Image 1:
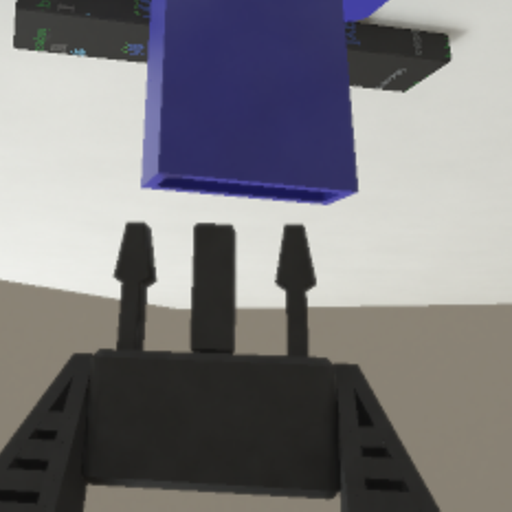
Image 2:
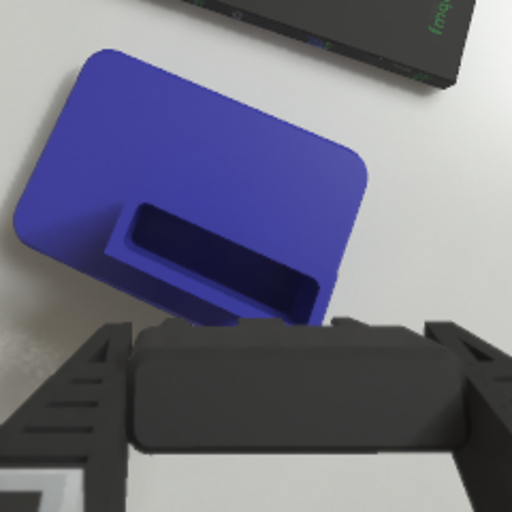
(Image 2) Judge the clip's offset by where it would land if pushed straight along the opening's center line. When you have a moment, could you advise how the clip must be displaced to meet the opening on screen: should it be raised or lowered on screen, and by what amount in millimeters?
Raised, 10 mm

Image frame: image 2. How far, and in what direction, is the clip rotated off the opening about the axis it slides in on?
24 degrees counterclockwise

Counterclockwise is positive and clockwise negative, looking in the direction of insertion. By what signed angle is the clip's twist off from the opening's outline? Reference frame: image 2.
+24°

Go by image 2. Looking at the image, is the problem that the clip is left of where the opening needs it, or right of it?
It's right of it.
